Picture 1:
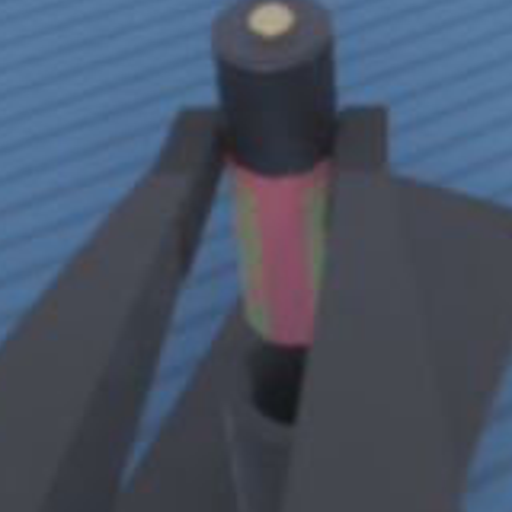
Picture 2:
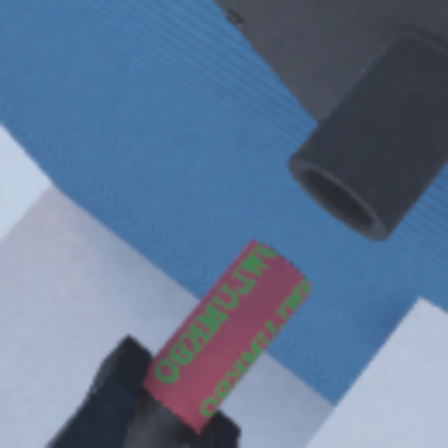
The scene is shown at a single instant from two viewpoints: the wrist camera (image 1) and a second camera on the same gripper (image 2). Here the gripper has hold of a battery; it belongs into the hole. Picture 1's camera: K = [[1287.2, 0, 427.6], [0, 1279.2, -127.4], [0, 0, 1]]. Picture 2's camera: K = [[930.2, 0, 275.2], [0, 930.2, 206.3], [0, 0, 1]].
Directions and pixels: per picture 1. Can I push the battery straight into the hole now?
Yes. It's lined up and straight, so push it straight in.
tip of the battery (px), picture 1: [297, 301]
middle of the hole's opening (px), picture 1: [301, 371]
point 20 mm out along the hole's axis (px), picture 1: [292, 281]
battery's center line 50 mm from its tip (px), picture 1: [271, 25]
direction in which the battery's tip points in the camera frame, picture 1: [0.00, 0.83, 0.55]
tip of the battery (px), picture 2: [282, 264]
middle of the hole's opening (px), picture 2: [336, 200]
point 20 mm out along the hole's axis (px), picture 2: [268, 284]
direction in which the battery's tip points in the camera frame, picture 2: [0.62, -0.75, 0.21]
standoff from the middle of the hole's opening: 15.5 mm
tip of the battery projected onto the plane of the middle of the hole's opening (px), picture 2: [335, 199]
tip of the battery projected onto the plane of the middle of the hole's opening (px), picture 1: [303, 371]
